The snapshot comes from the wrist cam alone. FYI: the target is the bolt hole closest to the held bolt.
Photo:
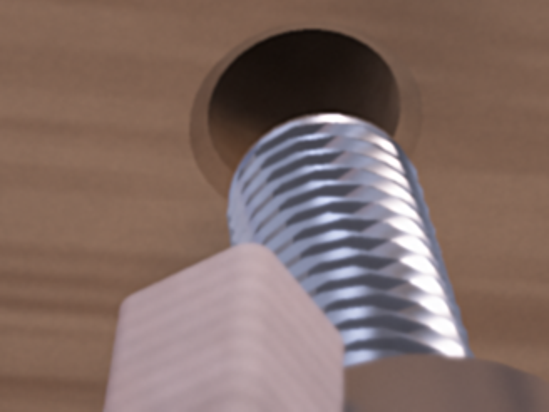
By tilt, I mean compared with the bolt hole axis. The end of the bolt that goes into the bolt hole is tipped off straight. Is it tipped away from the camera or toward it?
away
